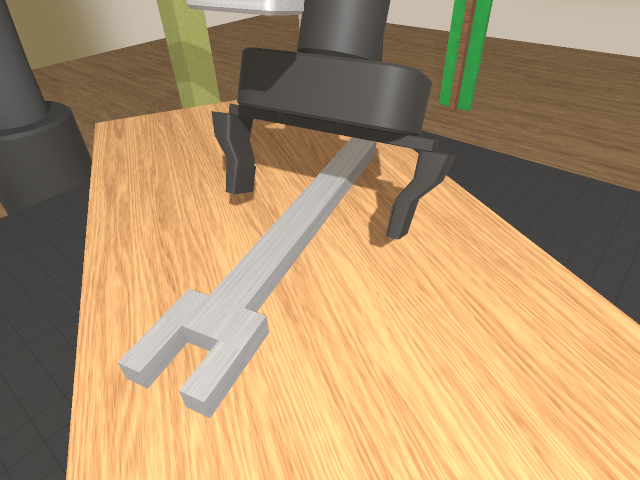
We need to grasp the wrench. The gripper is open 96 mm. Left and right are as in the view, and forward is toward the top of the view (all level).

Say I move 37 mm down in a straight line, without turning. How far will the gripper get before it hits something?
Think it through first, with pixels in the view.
Path of the gripper's tip: (311, 211) to (314, 259)
Height above the table: 23 mm to -14 mm
After 19 mm, a finger hits the table at (249, 213).
Answer: About 19 mm
